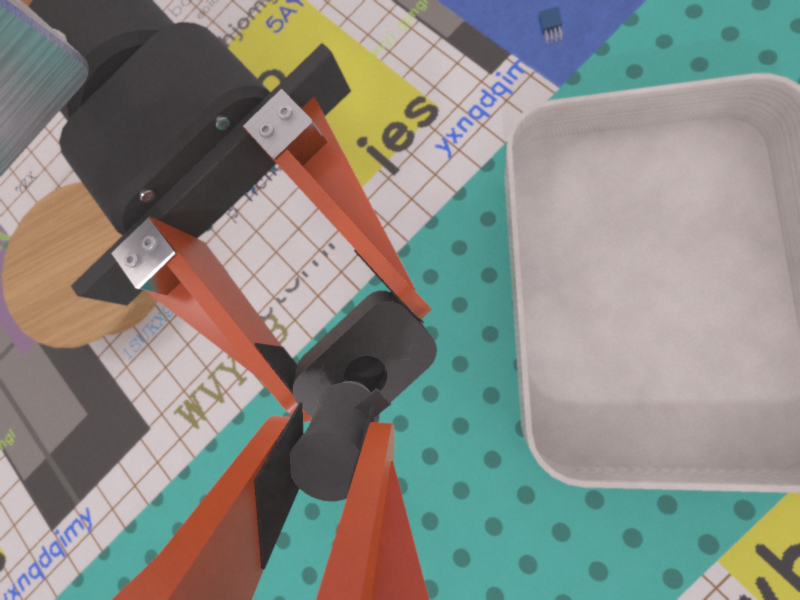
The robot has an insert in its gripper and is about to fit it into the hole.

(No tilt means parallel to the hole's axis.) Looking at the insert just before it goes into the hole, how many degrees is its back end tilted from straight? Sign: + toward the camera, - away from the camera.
-2°
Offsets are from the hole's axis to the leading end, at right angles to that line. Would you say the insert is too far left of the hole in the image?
Yes
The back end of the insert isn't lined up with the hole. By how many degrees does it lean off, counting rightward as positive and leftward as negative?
-14°
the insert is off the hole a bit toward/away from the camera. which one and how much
away, 2.8 mm
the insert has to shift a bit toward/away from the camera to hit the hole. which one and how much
toward, 2.8 mm
